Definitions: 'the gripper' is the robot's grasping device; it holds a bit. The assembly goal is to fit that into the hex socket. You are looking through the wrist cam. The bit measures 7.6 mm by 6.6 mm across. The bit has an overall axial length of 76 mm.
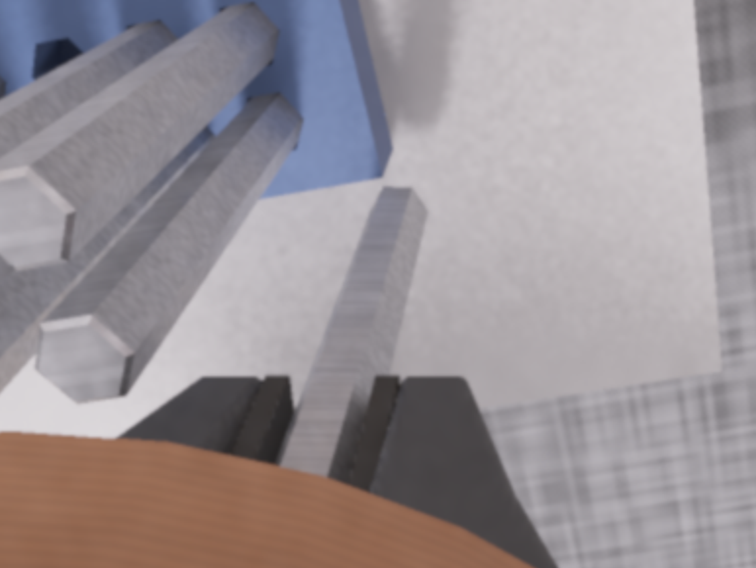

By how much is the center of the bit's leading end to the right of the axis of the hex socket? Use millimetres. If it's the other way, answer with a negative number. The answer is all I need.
40.6
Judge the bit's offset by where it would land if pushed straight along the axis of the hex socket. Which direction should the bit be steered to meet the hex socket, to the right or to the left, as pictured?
It should be steered to the left.
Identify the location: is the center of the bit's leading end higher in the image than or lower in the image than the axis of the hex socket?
Lower
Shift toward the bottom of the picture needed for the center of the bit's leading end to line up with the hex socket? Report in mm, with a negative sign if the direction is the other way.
-16.7
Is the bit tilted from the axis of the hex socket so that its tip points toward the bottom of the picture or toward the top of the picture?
Up
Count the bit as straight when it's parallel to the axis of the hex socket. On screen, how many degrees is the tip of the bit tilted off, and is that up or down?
2°, up
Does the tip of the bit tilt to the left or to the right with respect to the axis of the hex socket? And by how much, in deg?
1 degree right
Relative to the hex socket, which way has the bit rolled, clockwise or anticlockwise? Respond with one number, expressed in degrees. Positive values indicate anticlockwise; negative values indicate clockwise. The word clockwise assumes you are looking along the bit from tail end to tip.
-10
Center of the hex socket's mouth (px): [63, 71]
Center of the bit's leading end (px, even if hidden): [399, 210]
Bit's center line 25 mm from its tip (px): [374, 291]
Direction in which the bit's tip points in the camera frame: [0.01, -0.55, 0.84]
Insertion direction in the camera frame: [0.00, -0.53, 0.85]
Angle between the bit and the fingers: 2 degrees
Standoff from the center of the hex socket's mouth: 2.4 mm
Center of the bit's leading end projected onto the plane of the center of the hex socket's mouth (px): [401, 204]
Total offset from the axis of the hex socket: 43.9 mm
